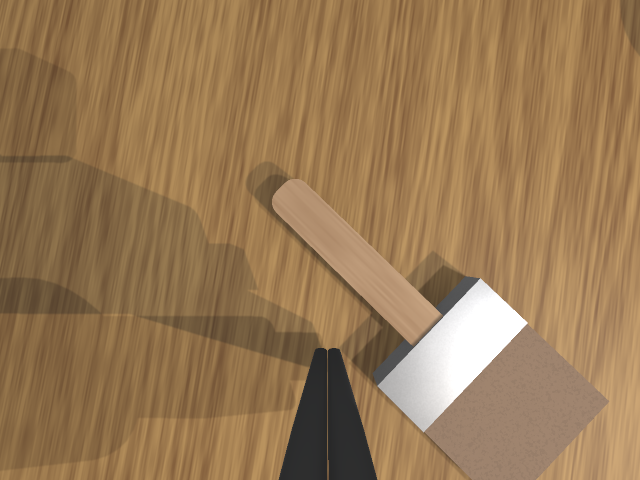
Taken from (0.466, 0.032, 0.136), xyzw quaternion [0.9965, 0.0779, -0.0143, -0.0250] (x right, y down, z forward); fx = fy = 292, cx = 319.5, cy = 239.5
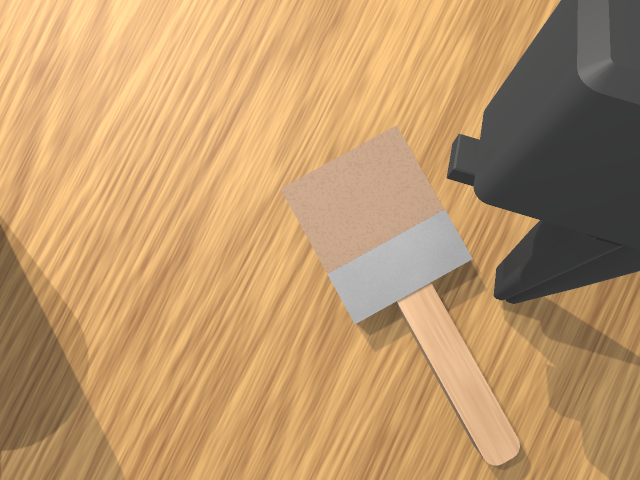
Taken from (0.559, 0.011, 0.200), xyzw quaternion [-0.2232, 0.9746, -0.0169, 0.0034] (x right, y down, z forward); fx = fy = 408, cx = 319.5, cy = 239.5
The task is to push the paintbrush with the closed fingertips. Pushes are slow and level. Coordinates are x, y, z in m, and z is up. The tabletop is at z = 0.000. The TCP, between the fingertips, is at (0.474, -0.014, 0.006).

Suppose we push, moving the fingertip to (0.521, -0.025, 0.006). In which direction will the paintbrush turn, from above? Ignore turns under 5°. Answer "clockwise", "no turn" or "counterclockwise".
counterclockwise
